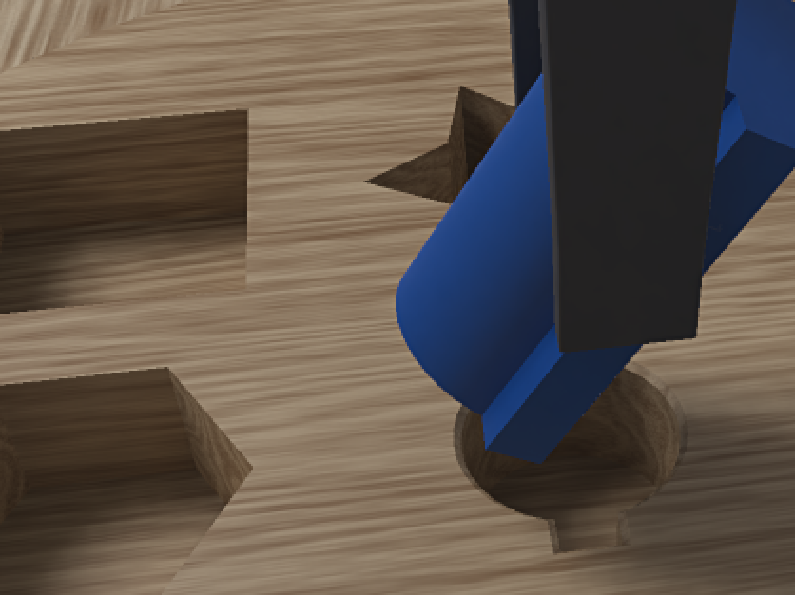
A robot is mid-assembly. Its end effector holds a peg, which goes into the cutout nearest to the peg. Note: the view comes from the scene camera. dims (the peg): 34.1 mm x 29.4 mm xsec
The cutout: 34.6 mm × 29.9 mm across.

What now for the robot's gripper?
Tilt the peg's back end 31° to the left, pivoting on its bottom. Move the peg 9 mm to the right and 2 mm toward the viewer. Then push it straight in.

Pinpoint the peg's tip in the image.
[499, 338]

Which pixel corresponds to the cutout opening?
[570, 430]

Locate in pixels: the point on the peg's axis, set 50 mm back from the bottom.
[715, 56]

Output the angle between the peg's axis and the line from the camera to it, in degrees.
52°

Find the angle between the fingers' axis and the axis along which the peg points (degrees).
31°

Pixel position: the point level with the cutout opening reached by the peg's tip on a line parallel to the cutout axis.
[505, 425]
